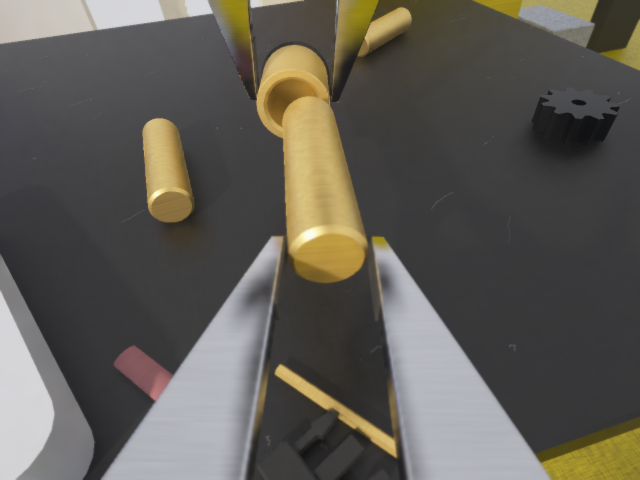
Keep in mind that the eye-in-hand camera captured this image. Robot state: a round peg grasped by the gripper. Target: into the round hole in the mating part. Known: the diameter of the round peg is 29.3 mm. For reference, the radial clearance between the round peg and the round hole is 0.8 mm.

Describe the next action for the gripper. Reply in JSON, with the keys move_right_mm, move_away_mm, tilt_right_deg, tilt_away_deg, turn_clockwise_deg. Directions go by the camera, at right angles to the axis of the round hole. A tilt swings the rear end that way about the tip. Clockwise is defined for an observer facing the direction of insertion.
{"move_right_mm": -8.9, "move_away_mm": -1.6, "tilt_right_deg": -4, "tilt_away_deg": 0, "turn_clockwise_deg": 0}
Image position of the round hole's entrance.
(293, 107)
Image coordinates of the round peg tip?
(308, 120)
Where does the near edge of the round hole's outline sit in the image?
(294, 80)
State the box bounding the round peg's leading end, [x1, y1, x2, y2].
[286, 98, 330, 140]
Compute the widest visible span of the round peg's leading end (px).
45
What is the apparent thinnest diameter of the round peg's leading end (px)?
42
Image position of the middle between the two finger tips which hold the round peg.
(327, 243)
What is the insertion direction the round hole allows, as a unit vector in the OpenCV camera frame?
[-0.02, -0.68, 0.73]
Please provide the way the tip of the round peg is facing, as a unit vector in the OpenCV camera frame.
[-0.09, -0.68, 0.72]
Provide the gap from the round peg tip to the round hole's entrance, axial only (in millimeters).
12.7
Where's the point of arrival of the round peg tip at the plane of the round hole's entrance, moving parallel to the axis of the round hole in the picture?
(308, 110)
